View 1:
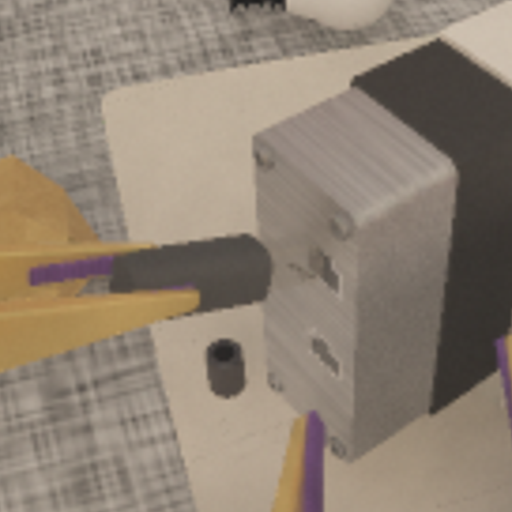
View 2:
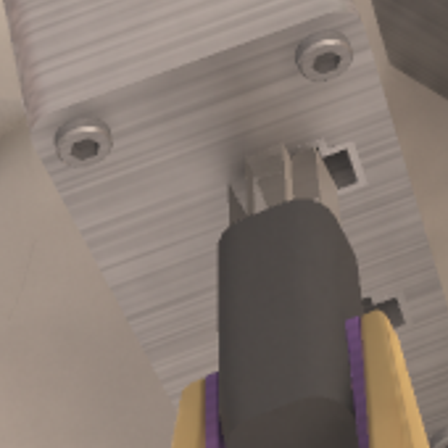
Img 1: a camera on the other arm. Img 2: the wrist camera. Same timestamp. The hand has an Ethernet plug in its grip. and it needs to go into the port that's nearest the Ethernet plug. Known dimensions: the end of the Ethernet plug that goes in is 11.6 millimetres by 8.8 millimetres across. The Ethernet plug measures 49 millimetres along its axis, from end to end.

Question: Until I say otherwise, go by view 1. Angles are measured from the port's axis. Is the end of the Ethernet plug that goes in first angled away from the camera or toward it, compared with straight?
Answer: away
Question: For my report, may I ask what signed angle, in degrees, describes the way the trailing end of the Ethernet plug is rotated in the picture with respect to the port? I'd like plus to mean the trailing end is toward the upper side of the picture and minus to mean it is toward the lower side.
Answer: +16.4°
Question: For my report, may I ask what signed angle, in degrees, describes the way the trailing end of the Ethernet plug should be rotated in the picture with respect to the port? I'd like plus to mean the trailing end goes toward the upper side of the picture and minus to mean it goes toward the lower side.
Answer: -16.4°
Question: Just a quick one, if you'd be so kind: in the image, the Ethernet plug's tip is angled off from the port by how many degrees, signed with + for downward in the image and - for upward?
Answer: +16.4°
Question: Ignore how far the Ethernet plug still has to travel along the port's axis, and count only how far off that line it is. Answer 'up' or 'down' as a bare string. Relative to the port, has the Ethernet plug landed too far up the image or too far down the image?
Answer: up
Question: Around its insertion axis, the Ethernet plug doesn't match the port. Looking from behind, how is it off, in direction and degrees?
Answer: Counter-clockwise by 8.4°
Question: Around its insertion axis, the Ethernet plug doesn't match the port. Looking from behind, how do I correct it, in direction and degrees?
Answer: Clockwise by 8.4°
